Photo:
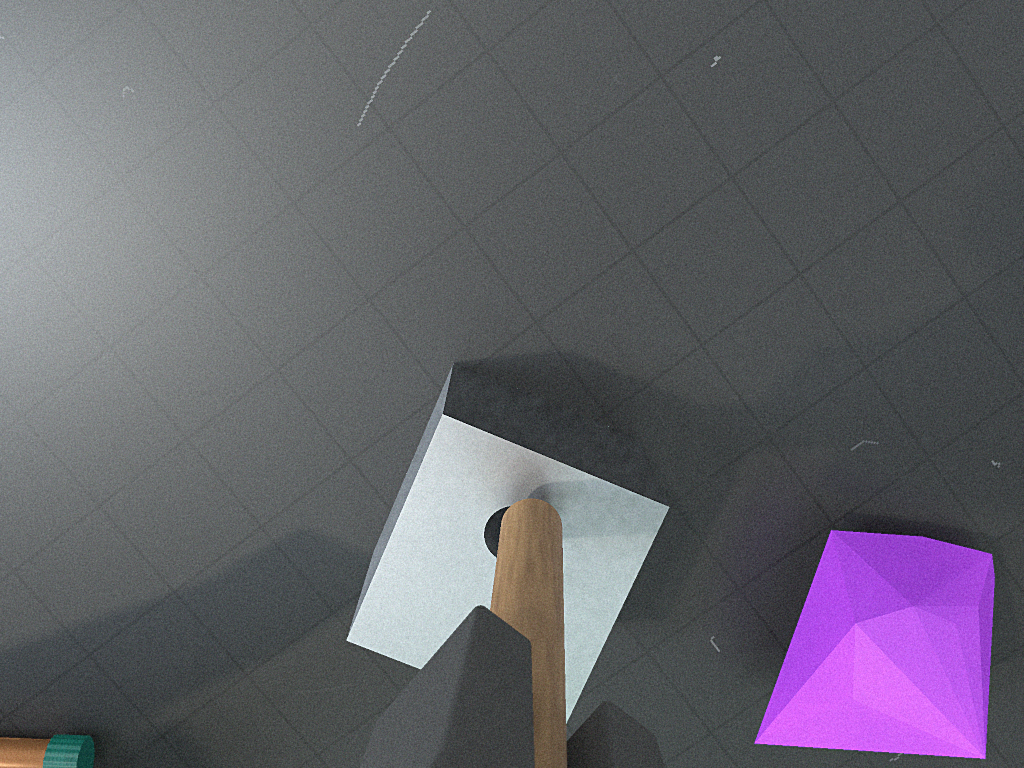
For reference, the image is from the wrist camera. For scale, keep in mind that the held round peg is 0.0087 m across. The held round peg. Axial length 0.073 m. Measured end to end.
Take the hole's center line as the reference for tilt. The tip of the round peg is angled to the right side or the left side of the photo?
It is angled to the right side.
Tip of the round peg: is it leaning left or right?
Right.
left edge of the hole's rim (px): (484, 536)
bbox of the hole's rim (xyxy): [484, 505, 544, 563]
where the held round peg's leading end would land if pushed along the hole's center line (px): (530, 512)
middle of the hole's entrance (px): (514, 534)
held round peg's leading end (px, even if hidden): (531, 525)
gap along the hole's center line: 5.6 mm
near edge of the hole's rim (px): (512, 505)
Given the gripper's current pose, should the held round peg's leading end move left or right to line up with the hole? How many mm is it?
2.6 mm left
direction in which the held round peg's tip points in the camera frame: [0.04, -0.23, 0.97]
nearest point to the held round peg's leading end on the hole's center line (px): (514, 547)
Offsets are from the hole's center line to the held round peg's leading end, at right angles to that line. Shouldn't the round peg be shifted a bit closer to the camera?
No
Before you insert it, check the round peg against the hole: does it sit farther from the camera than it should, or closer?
Closer
